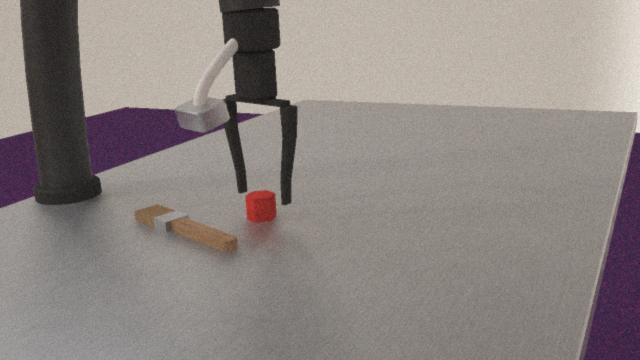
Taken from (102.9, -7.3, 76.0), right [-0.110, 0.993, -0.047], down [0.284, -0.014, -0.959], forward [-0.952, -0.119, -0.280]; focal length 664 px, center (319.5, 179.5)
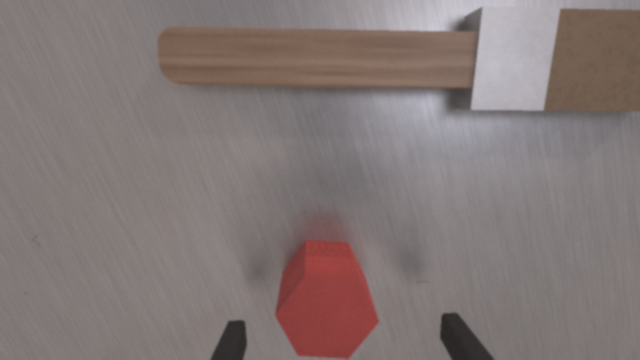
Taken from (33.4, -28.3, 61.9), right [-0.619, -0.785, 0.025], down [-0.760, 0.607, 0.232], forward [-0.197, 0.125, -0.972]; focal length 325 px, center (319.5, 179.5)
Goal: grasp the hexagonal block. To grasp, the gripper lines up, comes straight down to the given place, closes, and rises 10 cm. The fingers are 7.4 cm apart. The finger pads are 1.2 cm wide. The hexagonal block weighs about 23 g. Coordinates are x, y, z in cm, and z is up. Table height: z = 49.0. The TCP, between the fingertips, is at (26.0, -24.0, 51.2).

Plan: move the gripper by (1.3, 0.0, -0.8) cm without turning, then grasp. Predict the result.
It's held firmly, and lifts cleanly.

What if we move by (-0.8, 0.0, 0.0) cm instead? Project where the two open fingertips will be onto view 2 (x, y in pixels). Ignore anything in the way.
(259, 347) and (451, 340)

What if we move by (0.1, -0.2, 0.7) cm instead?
(246, 342) and (452, 334)

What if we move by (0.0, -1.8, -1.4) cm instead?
(285, 286) and (462, 280)
